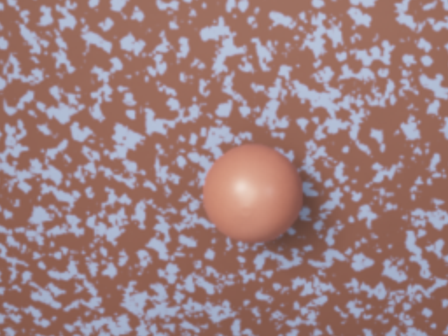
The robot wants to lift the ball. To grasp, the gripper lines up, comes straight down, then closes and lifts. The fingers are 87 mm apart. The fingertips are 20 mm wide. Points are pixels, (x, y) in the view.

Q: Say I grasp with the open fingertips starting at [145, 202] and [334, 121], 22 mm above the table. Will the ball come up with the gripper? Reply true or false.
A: true
